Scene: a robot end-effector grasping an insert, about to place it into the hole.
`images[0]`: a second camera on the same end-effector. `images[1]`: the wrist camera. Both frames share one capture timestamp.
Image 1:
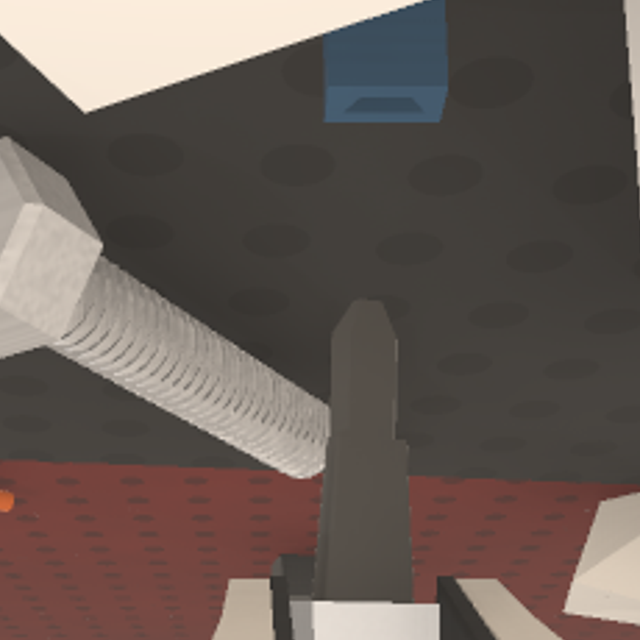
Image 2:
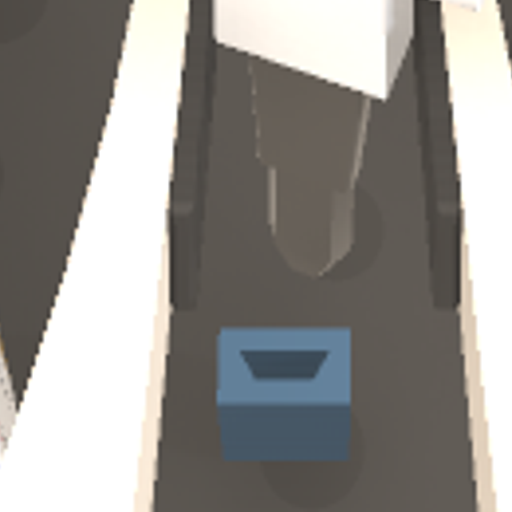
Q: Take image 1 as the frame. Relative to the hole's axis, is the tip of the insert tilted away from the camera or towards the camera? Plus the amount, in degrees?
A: towards, 13 degrees
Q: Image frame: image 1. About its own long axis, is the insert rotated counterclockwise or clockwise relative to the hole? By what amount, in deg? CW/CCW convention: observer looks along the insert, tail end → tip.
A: clockwise, 21 degrees
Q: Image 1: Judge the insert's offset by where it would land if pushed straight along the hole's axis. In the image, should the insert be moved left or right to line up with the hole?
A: Right
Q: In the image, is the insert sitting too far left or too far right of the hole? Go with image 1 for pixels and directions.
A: Left
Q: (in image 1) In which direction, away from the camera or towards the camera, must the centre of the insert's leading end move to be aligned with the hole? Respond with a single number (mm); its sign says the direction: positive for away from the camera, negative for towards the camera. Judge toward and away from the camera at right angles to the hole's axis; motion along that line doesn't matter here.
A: -0.4
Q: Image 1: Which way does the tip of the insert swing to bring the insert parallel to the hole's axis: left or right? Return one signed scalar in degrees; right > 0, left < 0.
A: -3
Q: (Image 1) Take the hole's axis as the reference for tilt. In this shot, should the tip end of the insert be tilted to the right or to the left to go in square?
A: It should be tilted to the left.
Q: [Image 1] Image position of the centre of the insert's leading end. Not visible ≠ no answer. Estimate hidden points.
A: (370, 301)
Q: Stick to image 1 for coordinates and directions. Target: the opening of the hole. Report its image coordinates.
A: (385, 104)
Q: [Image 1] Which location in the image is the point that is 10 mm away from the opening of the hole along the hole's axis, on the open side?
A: (387, 189)
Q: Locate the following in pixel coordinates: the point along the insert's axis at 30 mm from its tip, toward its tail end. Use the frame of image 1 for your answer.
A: (363, 594)
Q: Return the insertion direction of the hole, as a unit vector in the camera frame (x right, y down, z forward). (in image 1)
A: [0.00, -0.97, 0.24]
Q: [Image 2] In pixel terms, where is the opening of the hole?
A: (284, 365)
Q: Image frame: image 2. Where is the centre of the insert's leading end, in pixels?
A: (305, 268)
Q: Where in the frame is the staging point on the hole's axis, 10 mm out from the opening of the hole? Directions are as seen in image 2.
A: (283, 327)
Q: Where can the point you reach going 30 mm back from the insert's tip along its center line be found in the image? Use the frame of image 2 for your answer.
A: (313, 34)
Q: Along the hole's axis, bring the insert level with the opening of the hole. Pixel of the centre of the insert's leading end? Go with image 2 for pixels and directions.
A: (306, 358)
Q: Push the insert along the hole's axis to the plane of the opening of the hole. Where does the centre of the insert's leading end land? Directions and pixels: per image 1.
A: (365, 108)
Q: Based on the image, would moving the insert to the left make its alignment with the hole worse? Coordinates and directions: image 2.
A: No
